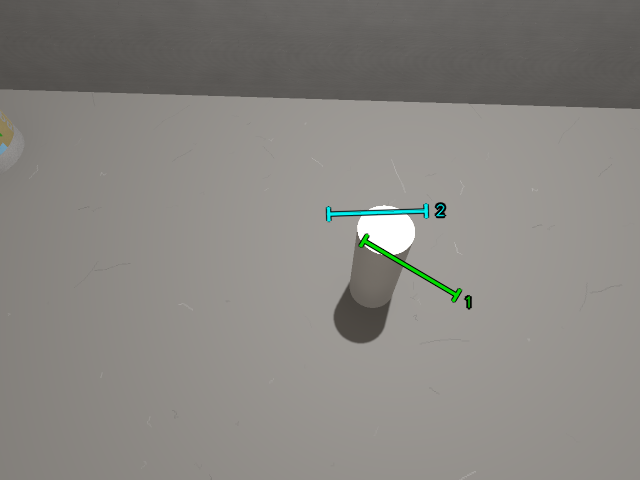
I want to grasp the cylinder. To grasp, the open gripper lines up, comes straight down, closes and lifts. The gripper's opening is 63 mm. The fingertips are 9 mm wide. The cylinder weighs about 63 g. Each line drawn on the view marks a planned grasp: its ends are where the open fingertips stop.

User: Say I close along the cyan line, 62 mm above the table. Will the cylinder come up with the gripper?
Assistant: No.
